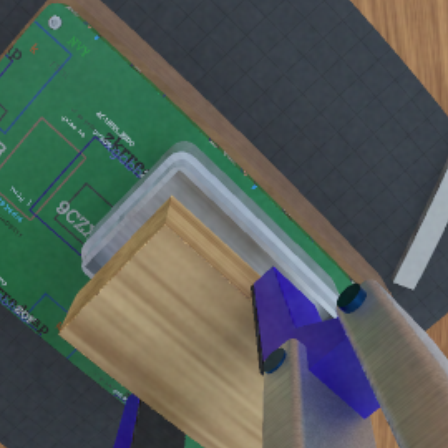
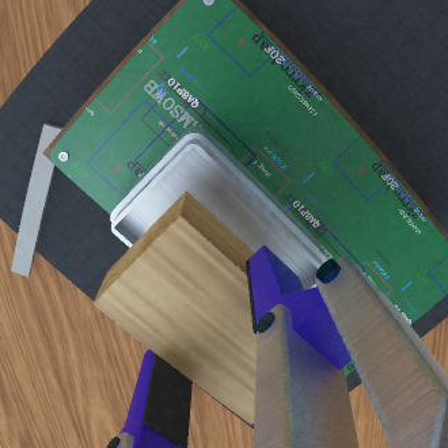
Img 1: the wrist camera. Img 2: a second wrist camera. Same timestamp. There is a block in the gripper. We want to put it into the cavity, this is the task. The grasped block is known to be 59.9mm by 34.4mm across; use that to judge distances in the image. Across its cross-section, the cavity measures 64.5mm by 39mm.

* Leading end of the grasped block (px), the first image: [214, 326]
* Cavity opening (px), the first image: [214, 295]
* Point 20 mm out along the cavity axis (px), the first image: [213, 329]
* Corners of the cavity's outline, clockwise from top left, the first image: [179, 169], [339, 322], [243, 401], [84, 266]
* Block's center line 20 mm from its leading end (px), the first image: [214, 369]
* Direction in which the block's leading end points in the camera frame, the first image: [0.02, -0.38, 0.92]
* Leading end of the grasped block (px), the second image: [220, 296]
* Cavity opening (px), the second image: [221, 252]
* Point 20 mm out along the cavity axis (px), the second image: [221, 278]
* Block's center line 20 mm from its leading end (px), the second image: [220, 333]
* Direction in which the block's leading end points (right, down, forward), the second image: [0.02, -0.39, 0.92]
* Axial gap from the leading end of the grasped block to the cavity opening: 25 mm
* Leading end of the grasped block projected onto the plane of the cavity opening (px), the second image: [220, 262]
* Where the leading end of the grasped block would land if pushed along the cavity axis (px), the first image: [215, 283]
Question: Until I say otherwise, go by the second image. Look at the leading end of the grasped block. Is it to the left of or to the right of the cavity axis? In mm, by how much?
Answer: 0 mm
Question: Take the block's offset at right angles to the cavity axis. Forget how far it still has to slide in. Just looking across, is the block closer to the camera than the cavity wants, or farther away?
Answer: farther away
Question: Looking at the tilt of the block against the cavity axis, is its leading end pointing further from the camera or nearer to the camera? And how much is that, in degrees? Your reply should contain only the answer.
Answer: 0 degrees
